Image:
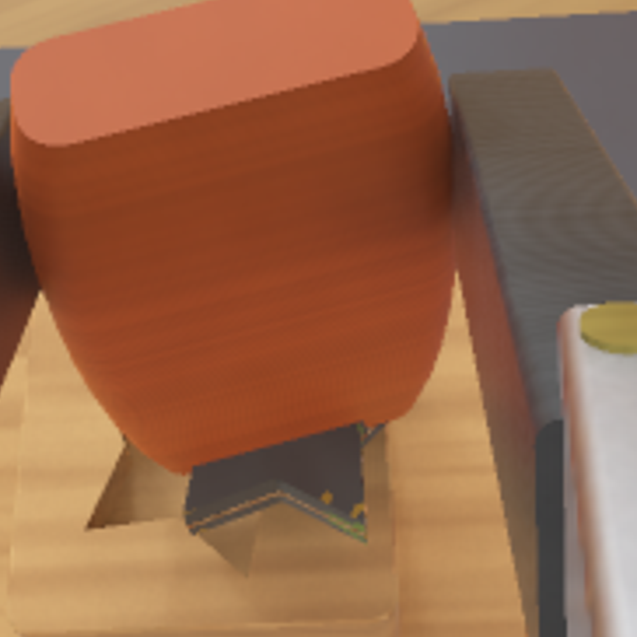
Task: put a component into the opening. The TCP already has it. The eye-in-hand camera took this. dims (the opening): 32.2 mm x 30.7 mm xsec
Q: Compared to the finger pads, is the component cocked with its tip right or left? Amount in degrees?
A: 0°
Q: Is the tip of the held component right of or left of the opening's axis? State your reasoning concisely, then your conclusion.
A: Tip at x=288, y=427, opening at x=202, y=441
Gap along the axis ≈ 2.8 mm
Pushed straight in, it lands at x=289, y=435
Its miss has a component of 85.5 px right
Scale that way ≈ 8.46 px/mm
Offset = 85.5 / 8.46 = 10.1 mm
=> right
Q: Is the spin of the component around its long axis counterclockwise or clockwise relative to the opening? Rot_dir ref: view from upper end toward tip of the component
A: counterclockwise
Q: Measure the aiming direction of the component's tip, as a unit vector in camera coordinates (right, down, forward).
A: [0.07, 0.58, 0.81]
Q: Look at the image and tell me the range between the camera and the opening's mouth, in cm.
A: 18.1 cm
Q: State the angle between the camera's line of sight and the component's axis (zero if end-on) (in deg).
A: 21°
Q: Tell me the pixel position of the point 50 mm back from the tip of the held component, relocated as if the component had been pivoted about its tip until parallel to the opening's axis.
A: x=249, y=225
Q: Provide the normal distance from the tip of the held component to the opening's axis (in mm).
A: 10.4 mm
